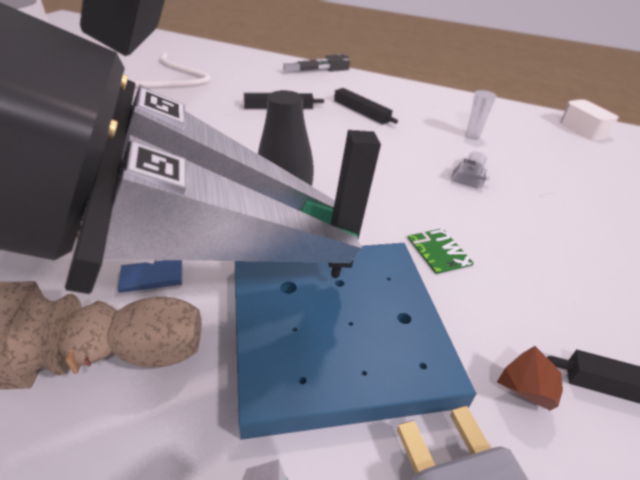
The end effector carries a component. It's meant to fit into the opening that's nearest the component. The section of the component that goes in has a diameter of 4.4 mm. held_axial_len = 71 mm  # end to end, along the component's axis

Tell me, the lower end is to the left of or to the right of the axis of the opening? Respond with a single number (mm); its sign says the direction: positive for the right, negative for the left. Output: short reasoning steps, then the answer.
Lower end at (335,276), opening at (339,283)
Gap along the axis ≈ 5.6 mm
Pushed straight in, it lands at (334,284)
Its miss has a component of 5.3 px to the left
Scale that way ≈ 2.09 px/mm
Offset = 5.3 / 2.09 = 2.5 mm
=> -2.5
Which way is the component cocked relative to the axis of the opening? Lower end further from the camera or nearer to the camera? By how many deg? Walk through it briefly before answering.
Lower end at (335,276)
50 mm back along its center line: (354,184)
If it were straight, that would be at (344,187)
The difference has a component of 4.0 px further from the camera
At about 1.39 px/mm, that's 4.0 / 1.39 = 2.9 mm
Its upper end leans asin(2.9 / 50) = 3° that way, so its lower end points nearer to the camera
=> Nearer, 3°
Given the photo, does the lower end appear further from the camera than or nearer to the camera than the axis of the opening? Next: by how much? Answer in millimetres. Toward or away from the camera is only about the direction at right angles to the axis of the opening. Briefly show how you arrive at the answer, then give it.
Lower end at (335,276), opening at (339,283)
Gap along the axis ≈ 5.6 mm
Pushed straight in, it lands at (334,284)
Its miss has a component of 1.7 px nearer to the camera
Scale that way ≈ 1.51 px/mm
Offset = 1.7 / 1.51 = 1.1 mm
=> Nearer, 1.1 mm
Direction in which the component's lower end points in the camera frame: [-0.13, 0.78, 0.61]
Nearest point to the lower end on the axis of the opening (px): (340,274)
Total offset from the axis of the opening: 2.8 mm
